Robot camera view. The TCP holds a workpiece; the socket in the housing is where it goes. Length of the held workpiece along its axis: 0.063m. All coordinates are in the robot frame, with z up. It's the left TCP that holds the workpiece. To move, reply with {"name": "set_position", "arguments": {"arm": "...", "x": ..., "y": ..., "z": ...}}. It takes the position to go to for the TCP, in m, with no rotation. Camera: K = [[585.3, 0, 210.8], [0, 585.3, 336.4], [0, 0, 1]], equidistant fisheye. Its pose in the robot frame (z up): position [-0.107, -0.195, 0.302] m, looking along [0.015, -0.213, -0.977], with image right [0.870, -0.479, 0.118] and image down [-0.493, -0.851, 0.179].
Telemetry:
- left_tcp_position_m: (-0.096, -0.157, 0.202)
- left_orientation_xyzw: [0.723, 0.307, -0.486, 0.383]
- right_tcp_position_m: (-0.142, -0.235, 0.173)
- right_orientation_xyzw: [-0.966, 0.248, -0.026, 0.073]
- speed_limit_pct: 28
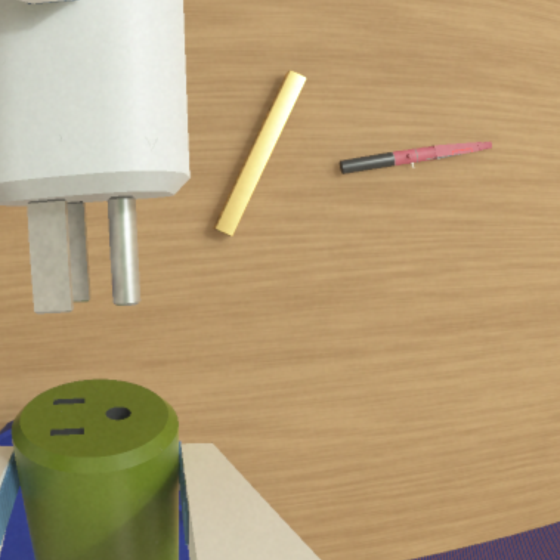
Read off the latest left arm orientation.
[0.723, 0.307, -0.486, 0.383]
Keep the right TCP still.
{"name": "set_position", "arguments": {"arm": "right", "x": -0.142, "y": -0.235, "z": 0.173}}
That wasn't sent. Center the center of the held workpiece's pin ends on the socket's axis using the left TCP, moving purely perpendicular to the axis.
{"name": "set_position", "arguments": {"arm": "left", "x": -0.097, "y": -0.152, "z": 0.187}}
